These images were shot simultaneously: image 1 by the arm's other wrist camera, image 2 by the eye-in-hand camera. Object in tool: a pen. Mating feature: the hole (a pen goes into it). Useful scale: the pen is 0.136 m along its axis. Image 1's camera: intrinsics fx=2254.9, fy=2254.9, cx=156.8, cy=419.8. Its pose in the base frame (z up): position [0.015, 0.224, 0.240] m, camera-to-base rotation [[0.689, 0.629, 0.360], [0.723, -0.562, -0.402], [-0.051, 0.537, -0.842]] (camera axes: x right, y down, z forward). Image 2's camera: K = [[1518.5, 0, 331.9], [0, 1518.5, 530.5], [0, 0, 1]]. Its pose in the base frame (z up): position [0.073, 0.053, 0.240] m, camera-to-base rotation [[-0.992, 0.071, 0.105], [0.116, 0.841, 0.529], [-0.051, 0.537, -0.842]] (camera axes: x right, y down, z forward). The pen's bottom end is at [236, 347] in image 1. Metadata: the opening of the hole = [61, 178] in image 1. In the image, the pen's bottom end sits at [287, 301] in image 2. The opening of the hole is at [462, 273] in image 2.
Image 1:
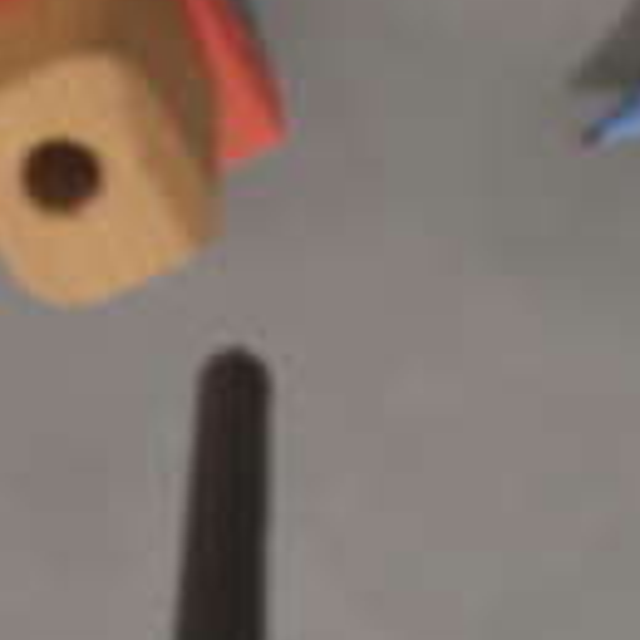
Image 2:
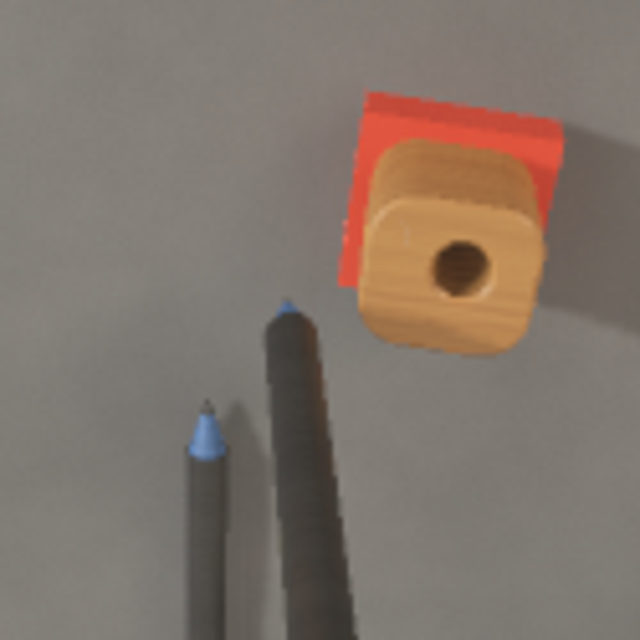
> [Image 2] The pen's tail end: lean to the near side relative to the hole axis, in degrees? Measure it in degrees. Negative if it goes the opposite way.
-5
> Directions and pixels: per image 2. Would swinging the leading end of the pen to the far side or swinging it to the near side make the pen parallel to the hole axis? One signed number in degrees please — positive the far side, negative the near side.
+5
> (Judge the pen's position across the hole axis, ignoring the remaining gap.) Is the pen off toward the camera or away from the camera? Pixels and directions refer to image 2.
away from the camera
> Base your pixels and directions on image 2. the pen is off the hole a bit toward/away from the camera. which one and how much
away, 5.0 mm
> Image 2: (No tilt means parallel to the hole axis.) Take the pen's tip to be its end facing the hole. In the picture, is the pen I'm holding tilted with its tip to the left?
Yes
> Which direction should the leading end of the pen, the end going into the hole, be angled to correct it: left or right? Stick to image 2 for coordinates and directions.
right
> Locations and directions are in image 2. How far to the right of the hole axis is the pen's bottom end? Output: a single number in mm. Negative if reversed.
-24.8
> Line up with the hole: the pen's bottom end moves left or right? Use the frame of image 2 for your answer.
right
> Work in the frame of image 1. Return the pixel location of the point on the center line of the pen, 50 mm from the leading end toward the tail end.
[223, 570]
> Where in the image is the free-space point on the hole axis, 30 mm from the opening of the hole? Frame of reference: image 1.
[32, 328]
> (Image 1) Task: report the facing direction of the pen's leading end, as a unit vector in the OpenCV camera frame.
[0.05, -0.40, 0.91]
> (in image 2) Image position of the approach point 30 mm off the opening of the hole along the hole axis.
[467, 366]
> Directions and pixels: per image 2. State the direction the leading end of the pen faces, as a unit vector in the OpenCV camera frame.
[-0.07, -0.61, 0.79]
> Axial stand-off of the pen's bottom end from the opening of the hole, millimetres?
2.5 mm
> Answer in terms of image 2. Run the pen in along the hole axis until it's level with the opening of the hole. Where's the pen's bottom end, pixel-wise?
[288, 294]
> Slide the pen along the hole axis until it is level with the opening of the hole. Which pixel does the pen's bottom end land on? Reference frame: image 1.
[237, 334]
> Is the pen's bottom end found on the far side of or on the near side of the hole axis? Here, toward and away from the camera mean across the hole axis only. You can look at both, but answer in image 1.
far side
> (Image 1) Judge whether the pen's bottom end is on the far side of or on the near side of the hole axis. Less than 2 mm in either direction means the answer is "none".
far side
